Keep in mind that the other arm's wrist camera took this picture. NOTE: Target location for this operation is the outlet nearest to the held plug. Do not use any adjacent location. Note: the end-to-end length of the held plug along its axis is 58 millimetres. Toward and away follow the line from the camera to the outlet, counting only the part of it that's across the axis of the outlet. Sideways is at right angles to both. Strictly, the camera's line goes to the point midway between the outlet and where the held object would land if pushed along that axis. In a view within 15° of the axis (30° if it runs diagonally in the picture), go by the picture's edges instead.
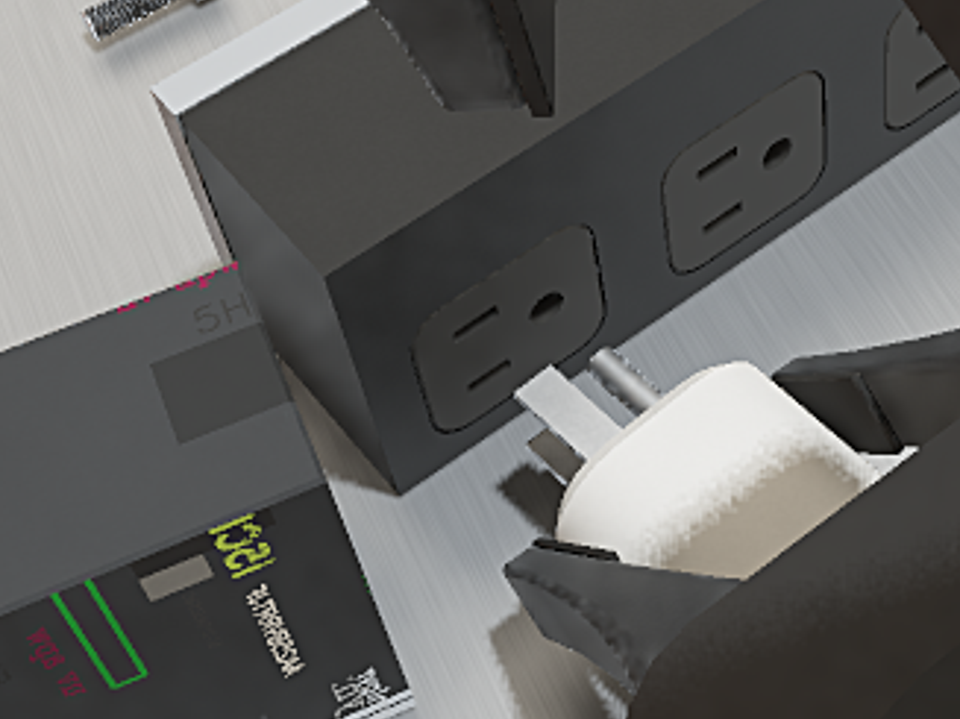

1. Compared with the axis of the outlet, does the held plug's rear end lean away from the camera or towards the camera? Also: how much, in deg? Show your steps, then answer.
Tip at (565, 384)
30 mm back along its center line: (716, 520)
If it were straight, that would be at (704, 528)
The difference has a component of 2.5 px away from the camera
At about 3.28 px/mm, that's 2.5 / 3.28 = 0.8 mm
Its rear end leans asin(0.8 / 30) = 2° that way, so its tip points towards the camera
Answer: 2° away
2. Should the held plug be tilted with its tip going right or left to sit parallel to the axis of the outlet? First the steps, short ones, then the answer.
Tip at (565, 384)
30 mm back along its center line: (716, 520)
If it were straight, that would be at (704, 528)
The difference has a component of 14.8 px right
At about 7.77 px/mm, that's 14.8 / 7.77 = 1.9 mm
Its rear end leans asin(1.9 / 30) = 4° that way, so its tip points left
Answer: Right
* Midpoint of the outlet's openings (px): (512, 330)
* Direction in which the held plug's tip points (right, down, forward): [-0.69, -0.56, 0.46]
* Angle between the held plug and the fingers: 49°
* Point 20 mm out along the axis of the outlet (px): (599, 421)
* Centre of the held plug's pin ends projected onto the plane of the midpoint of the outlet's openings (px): (511, 326)
